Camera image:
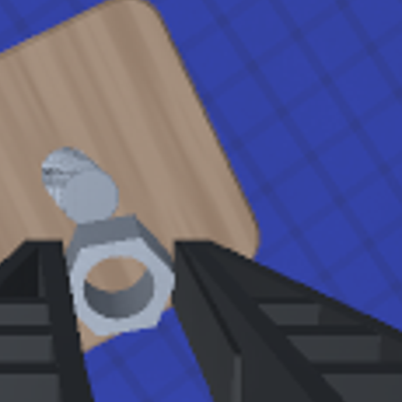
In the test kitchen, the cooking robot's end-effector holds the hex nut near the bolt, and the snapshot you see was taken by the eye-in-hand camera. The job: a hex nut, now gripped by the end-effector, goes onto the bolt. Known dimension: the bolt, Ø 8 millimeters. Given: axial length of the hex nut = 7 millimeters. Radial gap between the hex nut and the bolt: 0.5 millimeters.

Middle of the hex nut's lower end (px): [113, 261]
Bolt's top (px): [90, 198]
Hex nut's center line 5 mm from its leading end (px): [117, 280]
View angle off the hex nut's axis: 29°
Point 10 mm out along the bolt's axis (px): [106, 214]
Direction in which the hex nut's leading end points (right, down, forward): [0.00, -0.33, 0.95]
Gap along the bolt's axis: 2.0 mm
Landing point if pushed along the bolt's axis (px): [110, 257]
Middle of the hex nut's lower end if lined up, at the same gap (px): [93, 201]
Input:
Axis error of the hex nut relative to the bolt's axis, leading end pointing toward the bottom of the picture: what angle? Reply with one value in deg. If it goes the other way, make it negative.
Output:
-14
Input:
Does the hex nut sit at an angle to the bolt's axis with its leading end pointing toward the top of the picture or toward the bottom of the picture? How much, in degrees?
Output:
Up, 14°
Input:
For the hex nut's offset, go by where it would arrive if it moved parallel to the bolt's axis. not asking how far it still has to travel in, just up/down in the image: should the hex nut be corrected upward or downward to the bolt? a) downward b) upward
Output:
b
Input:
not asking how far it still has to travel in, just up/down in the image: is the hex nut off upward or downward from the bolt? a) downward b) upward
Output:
a
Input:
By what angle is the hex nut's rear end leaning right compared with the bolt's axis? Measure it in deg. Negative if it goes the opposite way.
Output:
-6
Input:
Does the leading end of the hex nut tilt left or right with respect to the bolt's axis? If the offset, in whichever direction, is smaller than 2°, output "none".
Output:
Right
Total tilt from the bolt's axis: 15°
